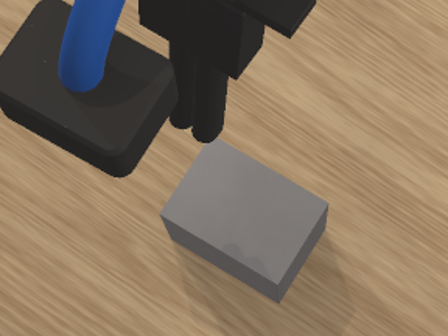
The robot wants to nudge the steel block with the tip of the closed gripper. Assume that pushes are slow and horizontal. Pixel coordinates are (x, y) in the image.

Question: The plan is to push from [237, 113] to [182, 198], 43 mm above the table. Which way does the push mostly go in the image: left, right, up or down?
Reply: down

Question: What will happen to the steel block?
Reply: It slides, and turns counterclockwise by about 45° (seen from above).
